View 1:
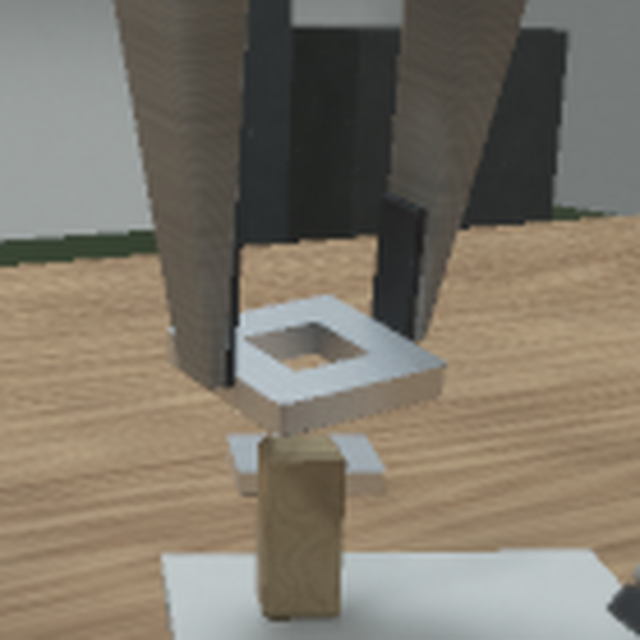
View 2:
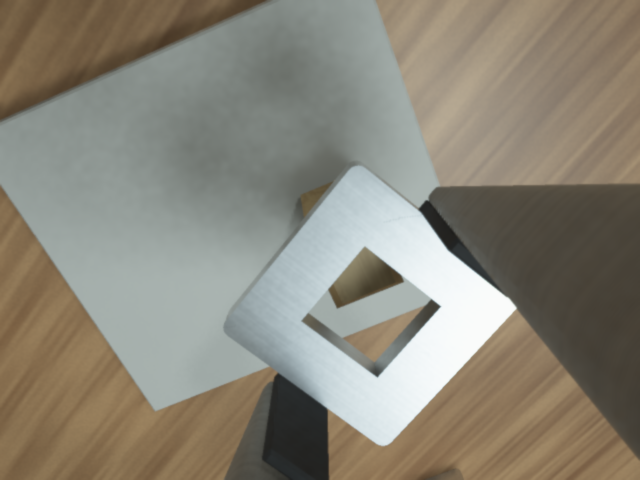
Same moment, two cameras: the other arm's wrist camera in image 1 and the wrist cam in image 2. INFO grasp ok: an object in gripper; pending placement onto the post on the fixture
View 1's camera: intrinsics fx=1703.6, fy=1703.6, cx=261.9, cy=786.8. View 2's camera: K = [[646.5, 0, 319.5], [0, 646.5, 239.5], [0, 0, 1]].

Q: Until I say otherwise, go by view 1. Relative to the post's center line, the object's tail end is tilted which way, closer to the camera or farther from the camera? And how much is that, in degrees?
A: closer, 11°
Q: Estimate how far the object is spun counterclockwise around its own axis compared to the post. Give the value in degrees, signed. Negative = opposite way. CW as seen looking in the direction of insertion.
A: 29
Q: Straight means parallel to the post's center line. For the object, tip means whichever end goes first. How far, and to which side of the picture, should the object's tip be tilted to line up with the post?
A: 2° to the right
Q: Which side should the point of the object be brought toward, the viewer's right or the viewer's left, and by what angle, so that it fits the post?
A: The viewer's right, 2°
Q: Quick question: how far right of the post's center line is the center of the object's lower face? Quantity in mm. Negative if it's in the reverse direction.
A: 0
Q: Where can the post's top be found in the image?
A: (302, 442)
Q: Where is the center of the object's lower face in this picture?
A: (303, 379)
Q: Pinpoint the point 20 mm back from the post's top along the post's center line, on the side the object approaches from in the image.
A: (305, 332)
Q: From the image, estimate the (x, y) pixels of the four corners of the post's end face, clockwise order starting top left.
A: (267, 434), (328, 434), (337, 450), (274, 450)
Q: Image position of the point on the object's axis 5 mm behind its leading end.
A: (305, 353)
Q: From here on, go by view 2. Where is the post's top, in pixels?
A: (358, 270)
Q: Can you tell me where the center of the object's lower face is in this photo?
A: (368, 300)
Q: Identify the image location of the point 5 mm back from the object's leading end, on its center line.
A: (370, 310)
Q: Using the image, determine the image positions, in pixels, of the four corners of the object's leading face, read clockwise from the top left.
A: (354, 155), (514, 285), (381, 430), (224, 315)
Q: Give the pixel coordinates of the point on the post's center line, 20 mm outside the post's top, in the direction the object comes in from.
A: (375, 325)
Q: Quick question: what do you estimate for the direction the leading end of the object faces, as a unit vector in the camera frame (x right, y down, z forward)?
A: [0.00, -0.25, 0.97]
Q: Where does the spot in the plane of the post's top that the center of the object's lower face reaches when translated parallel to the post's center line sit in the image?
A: (359, 270)
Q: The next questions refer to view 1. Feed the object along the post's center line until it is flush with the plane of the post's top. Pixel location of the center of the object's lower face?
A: (301, 442)
